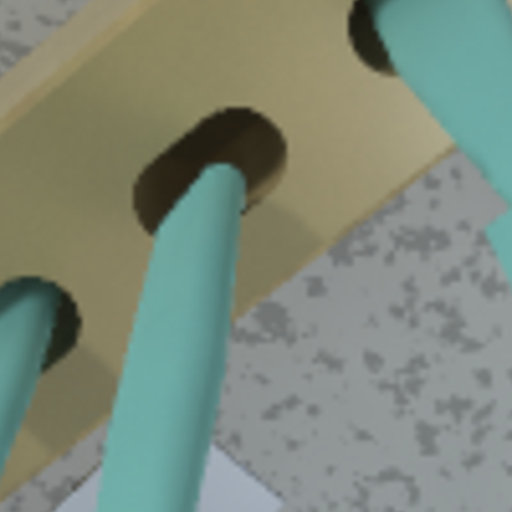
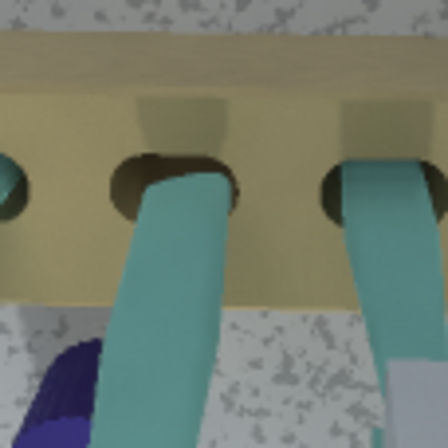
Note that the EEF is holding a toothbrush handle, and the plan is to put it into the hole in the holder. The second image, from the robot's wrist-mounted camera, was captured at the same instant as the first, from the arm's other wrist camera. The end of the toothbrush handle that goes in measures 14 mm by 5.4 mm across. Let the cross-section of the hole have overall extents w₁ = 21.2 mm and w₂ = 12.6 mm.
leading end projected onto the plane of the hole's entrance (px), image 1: (202, 198)
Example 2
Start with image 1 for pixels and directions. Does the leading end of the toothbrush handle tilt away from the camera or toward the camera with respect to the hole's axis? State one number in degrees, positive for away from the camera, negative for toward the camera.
-1.4
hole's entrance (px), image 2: (174, 191)
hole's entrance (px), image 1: (209, 178)
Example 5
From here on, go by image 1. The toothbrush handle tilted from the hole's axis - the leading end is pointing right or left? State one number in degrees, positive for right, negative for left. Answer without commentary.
2.6
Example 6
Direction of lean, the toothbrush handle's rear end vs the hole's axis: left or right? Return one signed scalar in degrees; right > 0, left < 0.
-2.6
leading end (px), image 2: (188, 184)
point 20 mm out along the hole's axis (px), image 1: (207, 235)
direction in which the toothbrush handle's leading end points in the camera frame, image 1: [-0.01, -0.39, 0.92]
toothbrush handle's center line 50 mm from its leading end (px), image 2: (162, 332)
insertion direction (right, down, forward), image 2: [0.04, -0.37, 0.93]
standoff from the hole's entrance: 0.5 mm
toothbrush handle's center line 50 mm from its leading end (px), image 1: (168, 390)
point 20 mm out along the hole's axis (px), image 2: (157, 238)
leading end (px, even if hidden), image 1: (202, 199)
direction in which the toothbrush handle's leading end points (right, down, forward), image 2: [-0.01, -0.39, 0.92]
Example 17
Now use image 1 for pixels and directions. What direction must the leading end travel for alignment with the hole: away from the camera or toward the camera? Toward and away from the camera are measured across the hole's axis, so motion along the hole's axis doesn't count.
toward
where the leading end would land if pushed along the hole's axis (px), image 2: (188, 183)
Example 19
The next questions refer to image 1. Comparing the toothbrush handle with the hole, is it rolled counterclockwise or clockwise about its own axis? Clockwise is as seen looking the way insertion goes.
counterclockwise
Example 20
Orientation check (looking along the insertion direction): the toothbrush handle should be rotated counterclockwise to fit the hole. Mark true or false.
False
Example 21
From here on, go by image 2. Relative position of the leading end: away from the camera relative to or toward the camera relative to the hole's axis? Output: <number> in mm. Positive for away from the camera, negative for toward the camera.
-2.1
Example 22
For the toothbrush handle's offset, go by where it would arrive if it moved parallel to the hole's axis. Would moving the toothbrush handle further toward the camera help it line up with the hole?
No
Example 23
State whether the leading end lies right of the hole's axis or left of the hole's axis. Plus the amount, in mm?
right, 1.8 mm
